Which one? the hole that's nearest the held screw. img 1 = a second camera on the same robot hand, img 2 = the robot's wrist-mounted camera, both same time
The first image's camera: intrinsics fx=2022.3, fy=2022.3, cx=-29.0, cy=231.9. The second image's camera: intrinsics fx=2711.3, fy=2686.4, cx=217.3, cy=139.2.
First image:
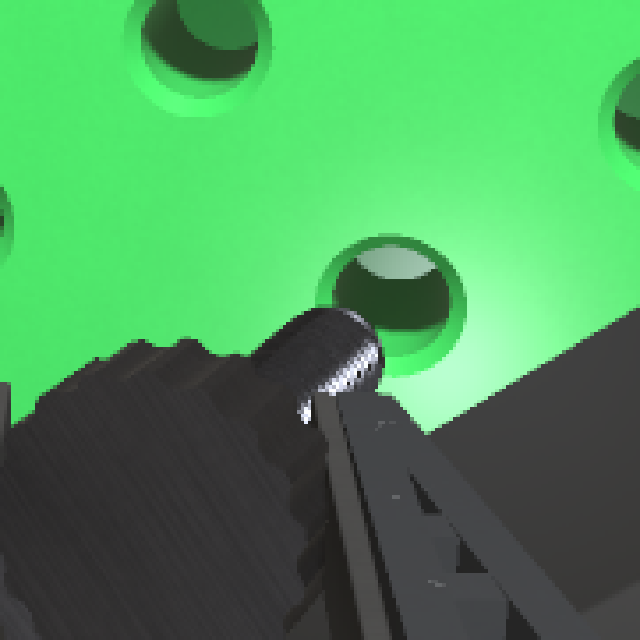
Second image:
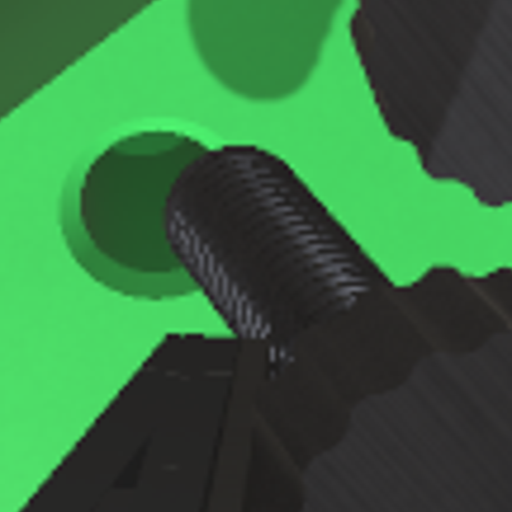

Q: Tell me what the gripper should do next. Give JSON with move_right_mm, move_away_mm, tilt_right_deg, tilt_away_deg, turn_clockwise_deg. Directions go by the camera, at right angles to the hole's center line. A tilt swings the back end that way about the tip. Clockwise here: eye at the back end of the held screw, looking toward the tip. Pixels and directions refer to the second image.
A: {"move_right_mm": -5.0, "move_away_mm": 2.0, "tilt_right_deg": -13, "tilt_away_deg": -4, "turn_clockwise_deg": 0}

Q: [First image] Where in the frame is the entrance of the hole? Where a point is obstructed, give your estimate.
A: (390, 306)

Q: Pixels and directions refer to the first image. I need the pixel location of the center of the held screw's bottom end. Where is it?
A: (333, 356)

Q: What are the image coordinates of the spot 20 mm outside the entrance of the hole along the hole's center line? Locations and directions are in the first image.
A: (381, 378)

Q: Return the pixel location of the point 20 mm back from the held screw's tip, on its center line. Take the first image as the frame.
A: (263, 421)

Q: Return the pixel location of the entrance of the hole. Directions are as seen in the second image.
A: (157, 209)

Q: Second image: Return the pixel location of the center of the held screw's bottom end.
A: (231, 209)

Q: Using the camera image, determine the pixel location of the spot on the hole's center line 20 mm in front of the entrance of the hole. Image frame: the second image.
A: (172, 319)

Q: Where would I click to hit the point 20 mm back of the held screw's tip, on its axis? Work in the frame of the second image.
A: (327, 329)

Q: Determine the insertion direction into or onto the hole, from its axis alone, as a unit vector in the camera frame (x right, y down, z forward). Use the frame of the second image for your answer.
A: [-0.07, -0.33, 0.94]

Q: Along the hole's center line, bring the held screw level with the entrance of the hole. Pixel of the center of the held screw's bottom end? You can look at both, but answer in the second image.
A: (223, 172)

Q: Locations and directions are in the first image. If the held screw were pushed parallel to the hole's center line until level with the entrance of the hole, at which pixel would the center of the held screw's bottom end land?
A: (338, 330)

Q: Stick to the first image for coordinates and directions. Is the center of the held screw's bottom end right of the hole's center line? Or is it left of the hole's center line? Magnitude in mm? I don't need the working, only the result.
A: 4.4 mm left

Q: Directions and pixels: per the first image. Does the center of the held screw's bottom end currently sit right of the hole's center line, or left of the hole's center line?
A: Left

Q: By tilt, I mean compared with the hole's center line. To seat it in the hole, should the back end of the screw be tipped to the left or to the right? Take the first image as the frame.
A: right

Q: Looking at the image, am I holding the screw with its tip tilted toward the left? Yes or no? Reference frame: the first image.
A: No
